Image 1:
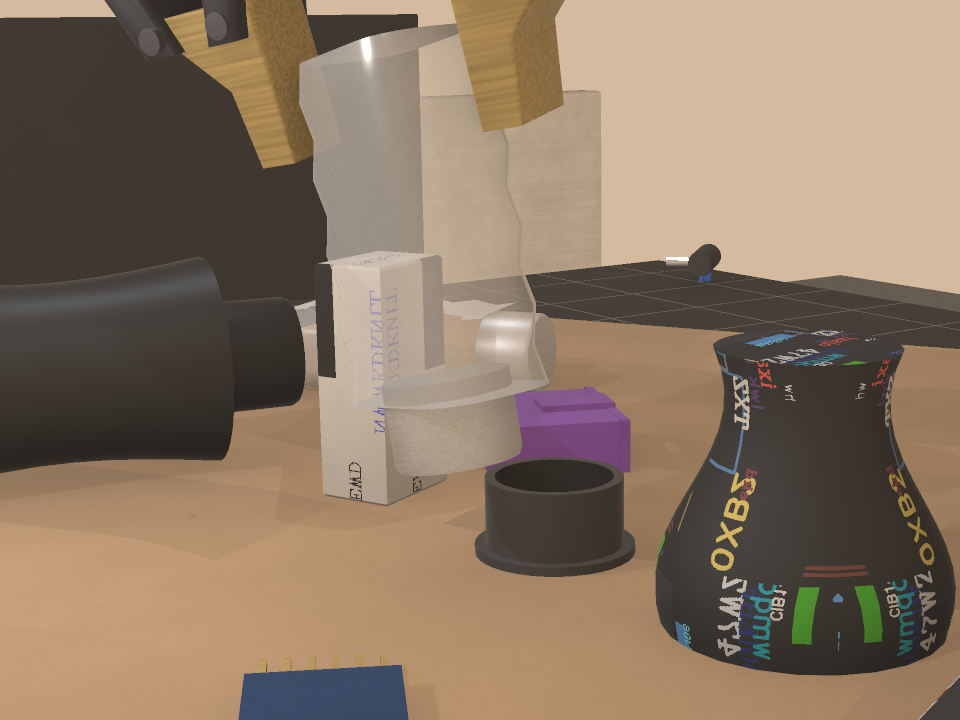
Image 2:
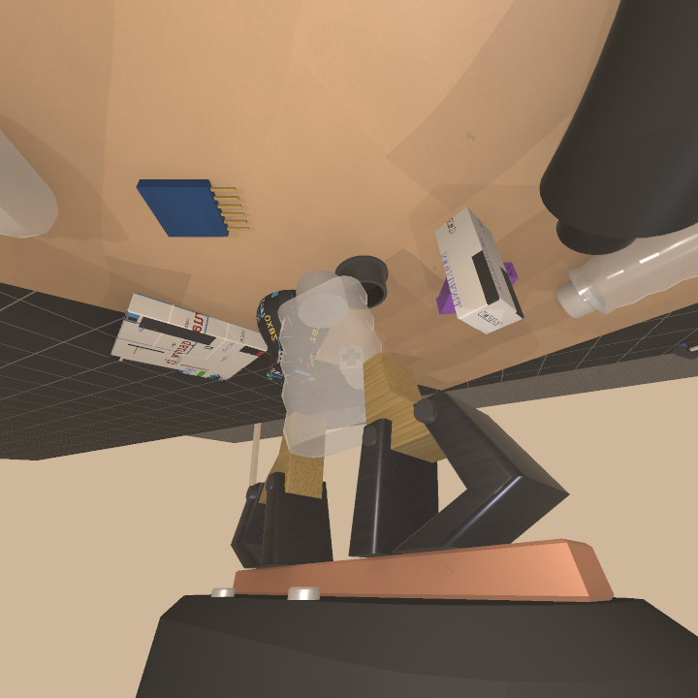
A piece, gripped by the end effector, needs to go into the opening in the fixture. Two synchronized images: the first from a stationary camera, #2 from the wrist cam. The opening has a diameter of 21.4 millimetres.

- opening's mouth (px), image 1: [554, 475]
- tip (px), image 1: [460, 461]
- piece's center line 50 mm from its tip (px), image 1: [407, 157]
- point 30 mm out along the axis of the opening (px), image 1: [552, 310]
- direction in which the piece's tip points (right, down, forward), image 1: [0.17, 0.98, 0.10]
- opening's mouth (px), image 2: [363, 296]
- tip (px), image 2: [319, 288]
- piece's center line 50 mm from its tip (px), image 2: [336, 388]
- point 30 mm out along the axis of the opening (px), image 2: [368, 347]
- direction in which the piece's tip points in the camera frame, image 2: [-0.17, -0.81, 0.56]
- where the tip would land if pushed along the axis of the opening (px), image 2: [319, 271]
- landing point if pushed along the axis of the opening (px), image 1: [461, 515]

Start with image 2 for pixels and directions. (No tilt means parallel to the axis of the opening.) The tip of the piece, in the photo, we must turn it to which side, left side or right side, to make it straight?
right

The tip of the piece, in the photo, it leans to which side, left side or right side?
left

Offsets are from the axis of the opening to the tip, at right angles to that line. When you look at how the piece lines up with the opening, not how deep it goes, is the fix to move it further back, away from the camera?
Yes

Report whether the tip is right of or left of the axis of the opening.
left

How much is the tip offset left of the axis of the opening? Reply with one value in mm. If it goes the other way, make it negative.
20.5

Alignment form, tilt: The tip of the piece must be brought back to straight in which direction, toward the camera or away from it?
The tip must be brought back 8° toward the camera.

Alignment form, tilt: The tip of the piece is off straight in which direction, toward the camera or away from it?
The tip is off straight by 8° away from the camera.

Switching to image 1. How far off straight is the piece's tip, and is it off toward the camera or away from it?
6°, toward the camera

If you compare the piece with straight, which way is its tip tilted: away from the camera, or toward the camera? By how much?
Toward the camera, 6 degrees

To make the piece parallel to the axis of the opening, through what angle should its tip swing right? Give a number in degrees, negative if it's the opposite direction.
-9

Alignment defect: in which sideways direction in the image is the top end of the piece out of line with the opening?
Left

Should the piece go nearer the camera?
No
